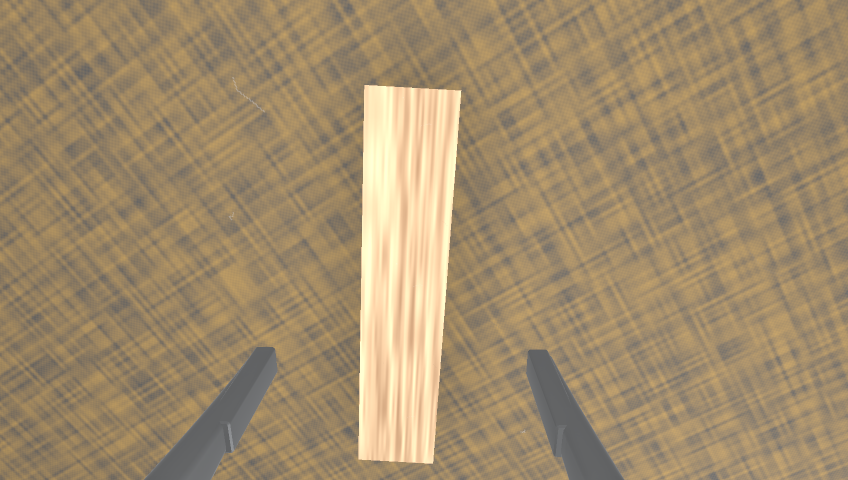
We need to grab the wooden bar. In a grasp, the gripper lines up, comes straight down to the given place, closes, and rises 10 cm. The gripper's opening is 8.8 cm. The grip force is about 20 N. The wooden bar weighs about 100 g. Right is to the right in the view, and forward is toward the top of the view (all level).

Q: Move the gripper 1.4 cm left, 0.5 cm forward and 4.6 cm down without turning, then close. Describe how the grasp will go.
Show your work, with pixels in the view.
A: Open fingertips: (276, 292) and (475, 294)
Their height above the table: 1.7 cm
Way in: clear.
The fingers overlap it by 1.2 cm from their tips.
Width at the pads: 3.5 cm
Once gripped, the pads press on it head-on.
Weight: about 100 g
Center of mass: (405, 285), 0.3 cm horizontally from the middle of where it's gripped
The pads can hold that.
Answer: It's held firmly, and lifts cleanly.
